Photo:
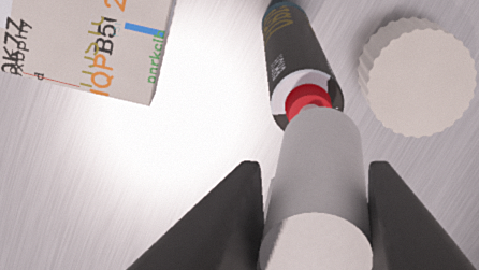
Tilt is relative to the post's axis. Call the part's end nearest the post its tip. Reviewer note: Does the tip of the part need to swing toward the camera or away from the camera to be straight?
The tip needs to swing 2° toward the camera.
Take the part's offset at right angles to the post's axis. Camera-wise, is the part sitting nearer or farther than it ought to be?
nearer
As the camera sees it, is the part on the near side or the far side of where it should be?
the near side
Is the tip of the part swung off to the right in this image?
Yes.
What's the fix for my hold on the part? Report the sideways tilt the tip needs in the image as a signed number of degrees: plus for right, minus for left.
-8°
